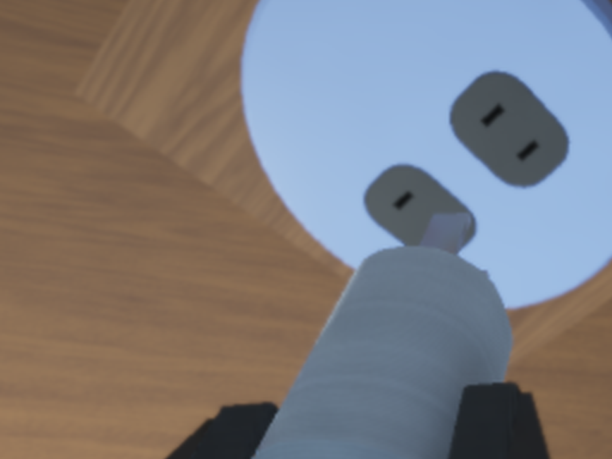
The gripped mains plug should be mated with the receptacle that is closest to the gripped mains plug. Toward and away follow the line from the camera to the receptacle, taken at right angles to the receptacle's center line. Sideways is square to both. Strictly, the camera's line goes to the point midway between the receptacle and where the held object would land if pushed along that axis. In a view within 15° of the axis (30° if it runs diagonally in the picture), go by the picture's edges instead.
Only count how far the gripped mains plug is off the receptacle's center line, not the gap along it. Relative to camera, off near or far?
Near
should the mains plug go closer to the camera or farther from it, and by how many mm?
farther from the camera, 6.8 mm
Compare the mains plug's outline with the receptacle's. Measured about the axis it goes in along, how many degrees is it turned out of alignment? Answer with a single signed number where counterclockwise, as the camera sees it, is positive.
-35 degrees
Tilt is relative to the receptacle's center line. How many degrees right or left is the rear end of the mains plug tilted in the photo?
3° left.
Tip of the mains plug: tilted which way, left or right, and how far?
3° to the right
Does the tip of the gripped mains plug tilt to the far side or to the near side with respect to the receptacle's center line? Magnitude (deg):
Near side, 6°
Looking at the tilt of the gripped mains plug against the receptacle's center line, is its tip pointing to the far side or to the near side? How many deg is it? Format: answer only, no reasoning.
Near side, 6°
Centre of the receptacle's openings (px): (510, 133)
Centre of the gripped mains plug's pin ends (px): (463, 245)
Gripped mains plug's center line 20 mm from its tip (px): (434, 322)
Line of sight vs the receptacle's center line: 24°
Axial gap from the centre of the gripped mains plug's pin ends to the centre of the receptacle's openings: 67.2 mm
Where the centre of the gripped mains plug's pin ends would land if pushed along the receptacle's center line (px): (503, 105)
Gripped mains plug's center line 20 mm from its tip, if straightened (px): (443, 314)
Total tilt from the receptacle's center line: 7°
